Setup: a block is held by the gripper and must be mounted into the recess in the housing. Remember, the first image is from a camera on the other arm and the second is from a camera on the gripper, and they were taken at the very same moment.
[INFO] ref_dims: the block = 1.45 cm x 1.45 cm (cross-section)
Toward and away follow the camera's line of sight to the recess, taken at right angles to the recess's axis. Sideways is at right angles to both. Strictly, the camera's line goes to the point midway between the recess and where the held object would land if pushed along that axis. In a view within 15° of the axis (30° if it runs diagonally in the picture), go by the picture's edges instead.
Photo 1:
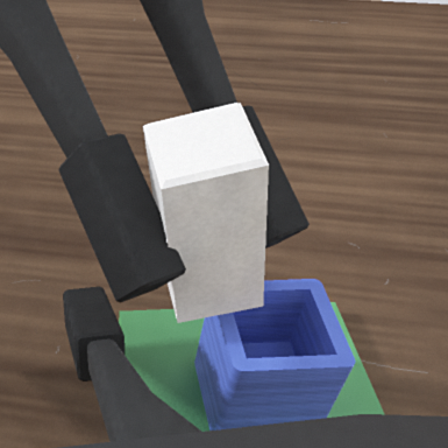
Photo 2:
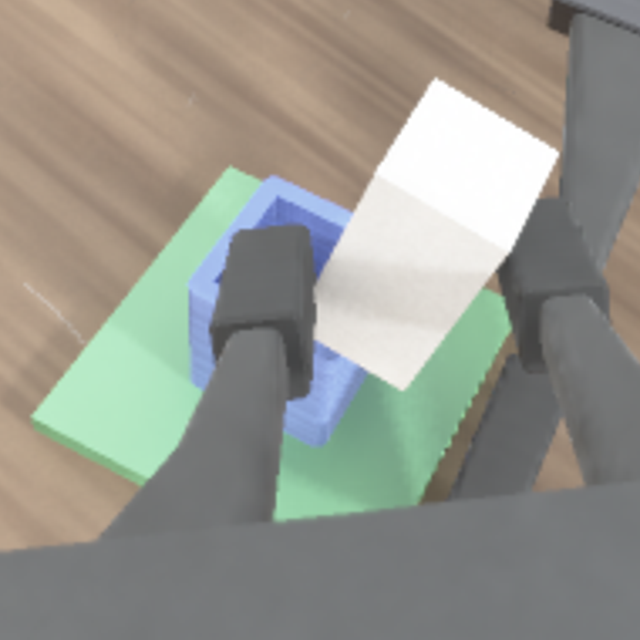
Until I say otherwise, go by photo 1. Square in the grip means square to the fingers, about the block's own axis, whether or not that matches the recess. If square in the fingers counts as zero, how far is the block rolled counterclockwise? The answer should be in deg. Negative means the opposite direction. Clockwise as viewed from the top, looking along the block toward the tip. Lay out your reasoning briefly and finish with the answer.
Across its tip, its midline runs from (174, 293) to (247, 278)
Square in the fingers, that would run from (182, 306) to (237, 265)
So it's rolled about 30° clockwise
Answer: -30
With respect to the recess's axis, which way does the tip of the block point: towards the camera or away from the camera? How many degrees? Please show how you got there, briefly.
Tip at (210, 285)
30 mm back along its center line: (202, 153)
If it were straight, that would be at (242, 141)
The difference has a component of 15.9 px towards the camera
At about 4.09 px/mm, that's 15.9 / 4.09 = 3.9 mm
Its top leans asin(3.9 / 30) = 7° that way, so its tip points away from the camera
Answer: Away, 7°
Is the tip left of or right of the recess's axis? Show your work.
Tip at (210, 285), recess at (279, 322)
Gap along the axis ≈ 4.8 mm
Pushed straight in, it lands at (206, 304)
Its miss has a component of 75.5 px left
Scale that way ≈ 5.77 px/mm
Offset = 75.5 / 5.77 = 13.1 mm
Answer: Left
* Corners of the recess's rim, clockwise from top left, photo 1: (226, 292), (310, 288), (337, 354), (246, 358)
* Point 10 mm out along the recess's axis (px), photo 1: (293, 282)
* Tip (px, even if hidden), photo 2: (372, 315)
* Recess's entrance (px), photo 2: (300, 264)
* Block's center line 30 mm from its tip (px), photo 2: (465, 171)
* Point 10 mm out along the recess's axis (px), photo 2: (305, 216)
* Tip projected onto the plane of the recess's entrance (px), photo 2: (368, 337)
